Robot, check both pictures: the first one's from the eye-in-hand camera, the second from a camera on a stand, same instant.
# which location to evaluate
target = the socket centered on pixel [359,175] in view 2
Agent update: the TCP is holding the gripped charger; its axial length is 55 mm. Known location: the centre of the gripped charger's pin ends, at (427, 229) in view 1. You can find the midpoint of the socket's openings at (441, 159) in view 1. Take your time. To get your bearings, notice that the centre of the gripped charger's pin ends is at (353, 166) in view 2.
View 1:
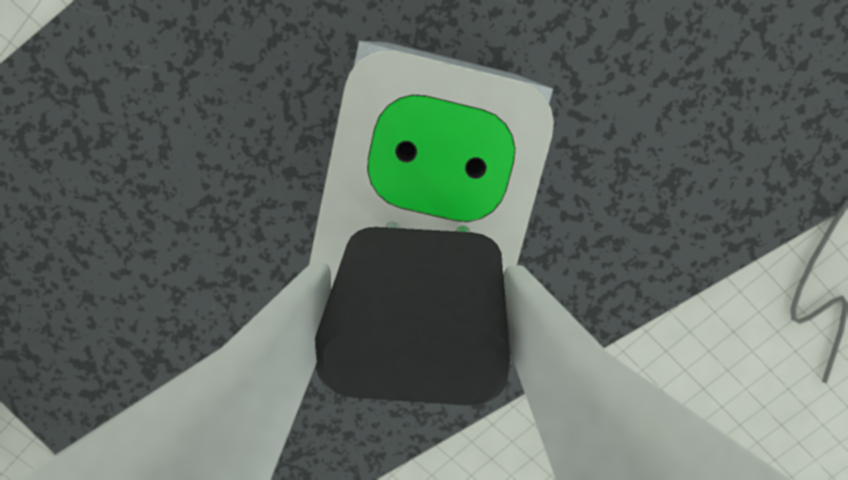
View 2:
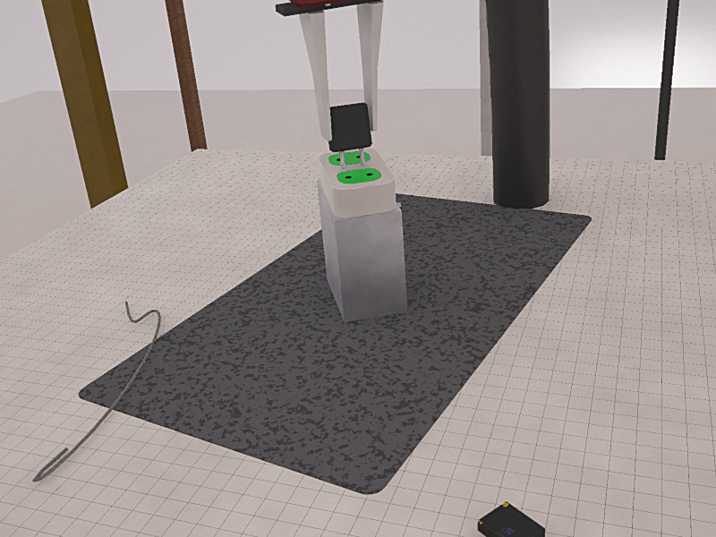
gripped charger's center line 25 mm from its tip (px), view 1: (421, 282)
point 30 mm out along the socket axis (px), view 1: (444, 172)
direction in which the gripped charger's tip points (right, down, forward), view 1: [0.06, -0.51, 0.86]
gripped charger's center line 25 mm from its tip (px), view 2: (349, 138)
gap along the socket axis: 1.2 mm
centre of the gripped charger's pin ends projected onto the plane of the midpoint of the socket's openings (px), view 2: (353, 168)
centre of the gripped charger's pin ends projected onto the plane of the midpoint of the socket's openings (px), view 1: (427, 228)
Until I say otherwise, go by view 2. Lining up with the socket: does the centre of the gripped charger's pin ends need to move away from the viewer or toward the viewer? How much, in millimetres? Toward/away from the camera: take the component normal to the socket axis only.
18.5 mm toward
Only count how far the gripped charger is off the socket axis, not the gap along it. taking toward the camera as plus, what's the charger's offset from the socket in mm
-18.5 mm
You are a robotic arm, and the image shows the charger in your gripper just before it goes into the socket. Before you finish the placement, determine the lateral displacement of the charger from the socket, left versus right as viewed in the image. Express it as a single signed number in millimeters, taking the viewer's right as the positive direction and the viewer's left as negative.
-4.3 mm
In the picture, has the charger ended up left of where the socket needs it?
Yes
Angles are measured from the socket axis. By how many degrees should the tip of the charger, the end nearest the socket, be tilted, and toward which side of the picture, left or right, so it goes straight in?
3.8° to the left
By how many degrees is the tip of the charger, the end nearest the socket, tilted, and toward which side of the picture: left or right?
3.8° to the right
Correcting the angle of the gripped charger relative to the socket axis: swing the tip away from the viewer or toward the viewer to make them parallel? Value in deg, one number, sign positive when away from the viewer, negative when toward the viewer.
18.2
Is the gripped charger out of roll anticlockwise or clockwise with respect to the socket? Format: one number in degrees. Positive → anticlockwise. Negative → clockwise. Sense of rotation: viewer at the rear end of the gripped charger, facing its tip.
11.0
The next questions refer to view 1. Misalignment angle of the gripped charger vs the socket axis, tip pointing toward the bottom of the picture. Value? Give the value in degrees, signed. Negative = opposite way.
-18.1
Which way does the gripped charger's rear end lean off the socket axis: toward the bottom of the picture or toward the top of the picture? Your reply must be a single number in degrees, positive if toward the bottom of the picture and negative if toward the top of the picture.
18.1
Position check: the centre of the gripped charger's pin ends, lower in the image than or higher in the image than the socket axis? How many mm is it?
18.7 mm lower
